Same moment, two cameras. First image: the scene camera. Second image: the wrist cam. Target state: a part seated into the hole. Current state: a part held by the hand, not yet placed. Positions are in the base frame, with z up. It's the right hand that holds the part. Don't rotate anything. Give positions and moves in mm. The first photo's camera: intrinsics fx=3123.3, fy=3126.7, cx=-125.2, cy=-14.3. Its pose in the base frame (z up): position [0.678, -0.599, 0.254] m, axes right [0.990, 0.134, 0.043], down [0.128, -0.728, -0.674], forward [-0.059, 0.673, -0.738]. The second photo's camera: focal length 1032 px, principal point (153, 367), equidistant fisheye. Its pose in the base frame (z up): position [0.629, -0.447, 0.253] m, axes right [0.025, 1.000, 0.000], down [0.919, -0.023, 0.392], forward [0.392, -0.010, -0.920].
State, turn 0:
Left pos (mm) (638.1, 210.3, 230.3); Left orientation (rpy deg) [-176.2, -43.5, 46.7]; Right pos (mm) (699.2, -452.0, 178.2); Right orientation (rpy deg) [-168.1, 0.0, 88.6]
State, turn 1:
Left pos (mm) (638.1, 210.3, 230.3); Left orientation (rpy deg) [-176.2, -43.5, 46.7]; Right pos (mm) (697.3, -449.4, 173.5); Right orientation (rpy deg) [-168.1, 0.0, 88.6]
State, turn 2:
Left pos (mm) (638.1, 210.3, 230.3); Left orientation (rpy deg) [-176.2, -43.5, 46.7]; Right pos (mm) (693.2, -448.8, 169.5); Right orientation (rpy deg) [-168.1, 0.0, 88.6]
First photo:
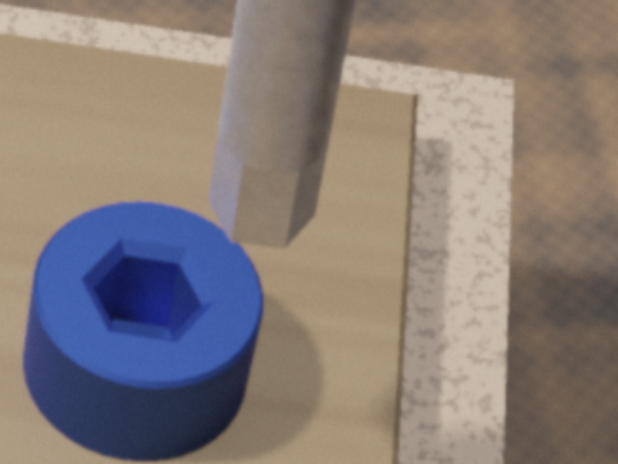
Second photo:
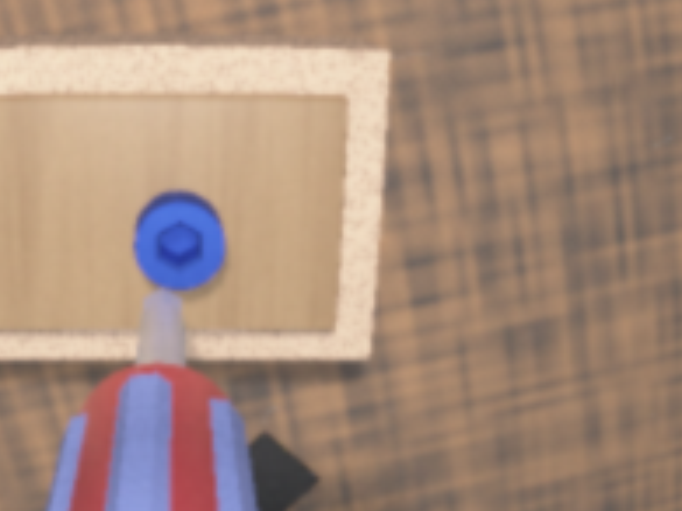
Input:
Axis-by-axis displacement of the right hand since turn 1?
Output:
(-4.1, 0.6, -4.0)

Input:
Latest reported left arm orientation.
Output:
[-176.2, -43.5, 46.7]

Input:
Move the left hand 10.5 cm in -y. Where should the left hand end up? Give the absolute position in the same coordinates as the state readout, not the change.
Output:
(638.1, 105.3, 230.3)
